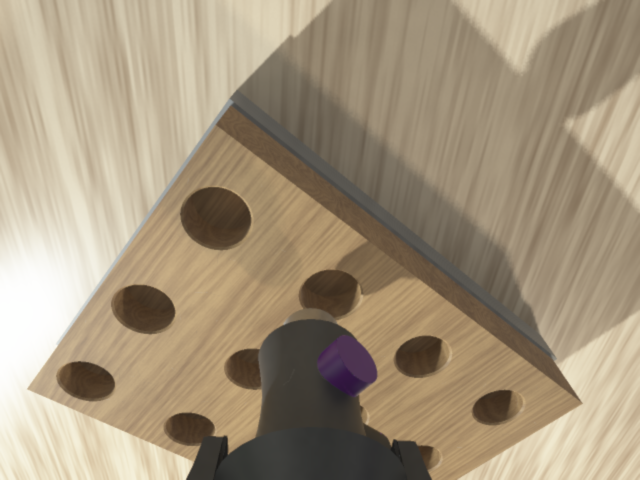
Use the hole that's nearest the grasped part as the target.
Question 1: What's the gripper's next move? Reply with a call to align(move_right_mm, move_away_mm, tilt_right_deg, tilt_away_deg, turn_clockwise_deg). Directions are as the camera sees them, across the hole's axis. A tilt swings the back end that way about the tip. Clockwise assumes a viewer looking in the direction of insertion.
align(7.5, -4.1, 0, 0, 0)
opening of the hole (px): (331, 295)
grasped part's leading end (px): (310, 329)
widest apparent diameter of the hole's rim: 60 px
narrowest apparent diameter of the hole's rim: 48 px
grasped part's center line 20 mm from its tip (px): (310, 375)
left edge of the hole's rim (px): (300, 296)
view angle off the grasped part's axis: 41.7 degrees
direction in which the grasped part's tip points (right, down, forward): [-0.02, -0.49, 0.87]
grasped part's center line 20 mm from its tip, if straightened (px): (310, 375)
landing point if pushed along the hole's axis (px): (310, 305)
